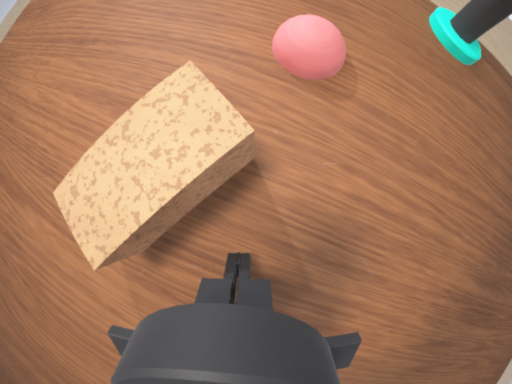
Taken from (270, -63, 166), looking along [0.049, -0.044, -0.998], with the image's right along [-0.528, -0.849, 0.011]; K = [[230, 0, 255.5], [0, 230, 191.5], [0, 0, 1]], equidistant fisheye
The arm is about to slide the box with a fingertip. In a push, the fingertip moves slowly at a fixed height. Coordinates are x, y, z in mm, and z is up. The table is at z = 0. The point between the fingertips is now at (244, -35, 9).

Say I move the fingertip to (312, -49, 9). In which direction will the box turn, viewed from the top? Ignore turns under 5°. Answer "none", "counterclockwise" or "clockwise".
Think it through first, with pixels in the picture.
The push goes from (239, 258) to (205, 166).
In the picture, it goes mostly up.
The center of mass is at (156, 172). Projected to the push's height, it's at (168, 177).
The push's line passes right of the center of mass.
Pushing up, right of the center of mass, turns it counterclockwise.
Answer: counterclockwise

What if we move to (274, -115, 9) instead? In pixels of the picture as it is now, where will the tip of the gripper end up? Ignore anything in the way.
(313, 162)

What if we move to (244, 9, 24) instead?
(182, 295)

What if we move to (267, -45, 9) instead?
(234, 224)
